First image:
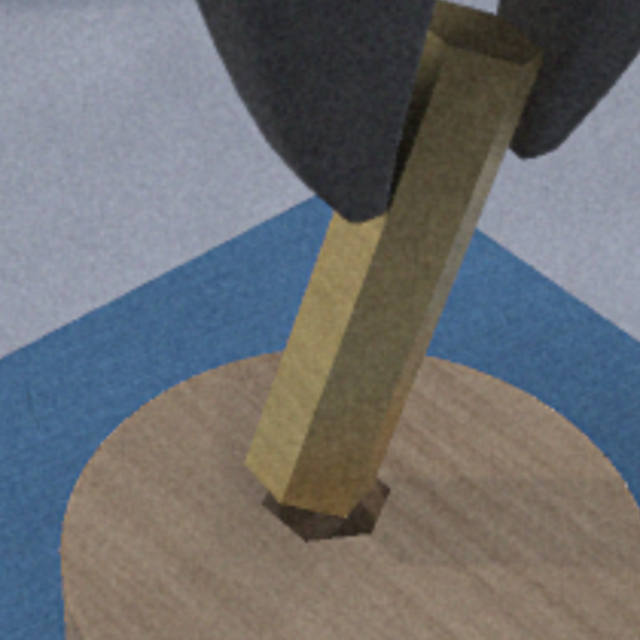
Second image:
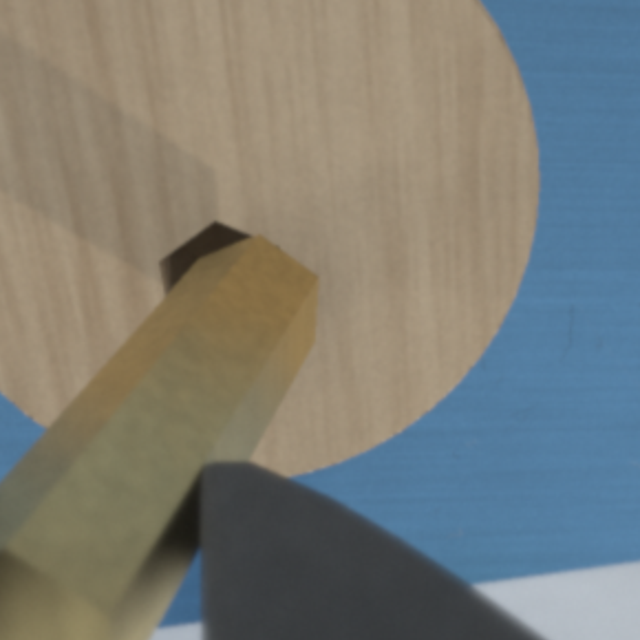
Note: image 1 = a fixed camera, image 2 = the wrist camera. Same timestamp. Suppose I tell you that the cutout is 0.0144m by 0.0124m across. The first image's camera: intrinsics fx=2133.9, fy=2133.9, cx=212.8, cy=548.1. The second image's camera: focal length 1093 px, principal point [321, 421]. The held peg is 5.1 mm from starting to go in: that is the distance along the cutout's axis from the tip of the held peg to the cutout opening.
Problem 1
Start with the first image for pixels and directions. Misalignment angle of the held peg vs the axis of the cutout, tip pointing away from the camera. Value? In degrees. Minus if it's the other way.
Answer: -14
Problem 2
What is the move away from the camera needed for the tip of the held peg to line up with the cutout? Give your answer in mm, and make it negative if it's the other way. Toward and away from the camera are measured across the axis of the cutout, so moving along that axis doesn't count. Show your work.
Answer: The first image: tip at [307, 477], cutout at [326, 496]
The second image: tip at [257, 300], cutout at [224, 286]
Let g be the gap along the axis, d the offset away from the first image's camera, and s the offset to the right in the first image
s ≈ -2.1 mm
In the first image it looks 1.9 mm out along the axis: 0.7 g + 0.71 d = 1.9
In the second image it looks 3.2 mm across the axis (right is positive): -0.67 d - 0.75 s = 3.2
Solving: g = 5.2 mm, d = -2.4 mm
So: 2.4
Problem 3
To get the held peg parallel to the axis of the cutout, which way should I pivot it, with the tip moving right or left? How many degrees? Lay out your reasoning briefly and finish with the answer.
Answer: Tip at [307, 477]
50 mm back along its center line: [471, 43]
If it were straight, that would be at [329, 79]
The difference has a component of 142.5 px right
At about 11.04 px/mm, that's 142.5 / 11.04 = 12.9 mm
Its tail end leans asin(12.9 / 50) = 15° that way, so its tip points left
So: right, 15 degrees
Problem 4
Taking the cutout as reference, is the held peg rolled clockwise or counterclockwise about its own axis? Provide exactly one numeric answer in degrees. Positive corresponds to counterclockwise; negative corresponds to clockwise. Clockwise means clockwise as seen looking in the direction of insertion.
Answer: -8
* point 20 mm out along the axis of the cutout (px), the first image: [335, 358]
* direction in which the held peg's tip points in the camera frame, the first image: [-0.28, 0.79, 0.55]
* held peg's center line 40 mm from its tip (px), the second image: [93, 532]
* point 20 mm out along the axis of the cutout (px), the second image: [232, 374]
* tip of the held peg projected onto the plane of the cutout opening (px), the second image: [254, 281]
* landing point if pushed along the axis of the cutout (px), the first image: [305, 511]
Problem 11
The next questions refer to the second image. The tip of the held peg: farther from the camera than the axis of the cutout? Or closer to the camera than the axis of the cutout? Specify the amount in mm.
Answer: closer, 0.2 mm
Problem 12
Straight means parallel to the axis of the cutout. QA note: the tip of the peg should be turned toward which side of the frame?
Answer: Left
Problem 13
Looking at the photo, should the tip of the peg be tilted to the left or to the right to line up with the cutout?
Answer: To the left.
